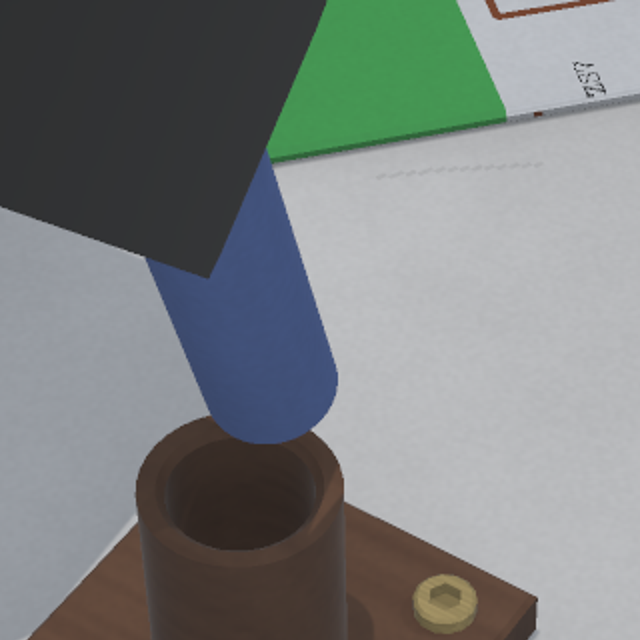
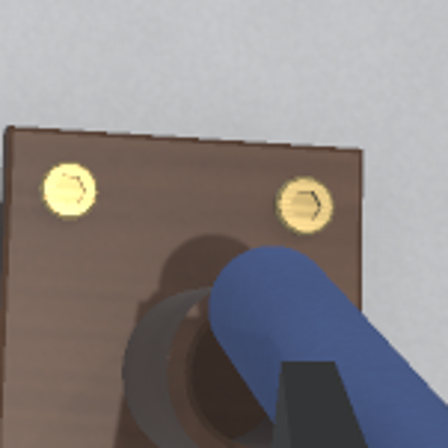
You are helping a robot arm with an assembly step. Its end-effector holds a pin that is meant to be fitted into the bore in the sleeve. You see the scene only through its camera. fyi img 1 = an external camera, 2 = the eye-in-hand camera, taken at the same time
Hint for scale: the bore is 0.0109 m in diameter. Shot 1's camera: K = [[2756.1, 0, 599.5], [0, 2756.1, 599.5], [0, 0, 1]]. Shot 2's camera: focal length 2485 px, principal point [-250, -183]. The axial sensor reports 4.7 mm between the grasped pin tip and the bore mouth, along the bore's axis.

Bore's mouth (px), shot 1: [240, 487]
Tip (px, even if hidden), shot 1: [274, 393]
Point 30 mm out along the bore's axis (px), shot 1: [219, 176]
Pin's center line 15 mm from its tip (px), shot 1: [234, 285]
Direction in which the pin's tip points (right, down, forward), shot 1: [0.07, 0.41, 0.91]
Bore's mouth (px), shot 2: [261, 376]
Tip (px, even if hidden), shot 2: [267, 303]
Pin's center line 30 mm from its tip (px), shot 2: [363, 424]
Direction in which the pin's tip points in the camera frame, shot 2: [0.00, -0.07, 1.00]
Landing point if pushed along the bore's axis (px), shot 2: [255, 305]
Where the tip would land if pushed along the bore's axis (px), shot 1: [276, 437]

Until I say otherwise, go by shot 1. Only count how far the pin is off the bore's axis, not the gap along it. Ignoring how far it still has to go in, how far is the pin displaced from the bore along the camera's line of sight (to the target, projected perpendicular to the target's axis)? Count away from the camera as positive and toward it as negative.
+4.7 mm

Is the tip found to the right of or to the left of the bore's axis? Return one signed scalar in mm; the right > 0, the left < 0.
2.8

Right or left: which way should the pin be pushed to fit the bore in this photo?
It should be pushed to the left.

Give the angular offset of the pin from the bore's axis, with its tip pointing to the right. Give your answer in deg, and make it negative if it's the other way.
8.8

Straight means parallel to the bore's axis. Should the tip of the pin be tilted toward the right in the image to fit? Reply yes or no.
no

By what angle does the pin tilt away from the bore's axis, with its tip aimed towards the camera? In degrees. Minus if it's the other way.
-13.7
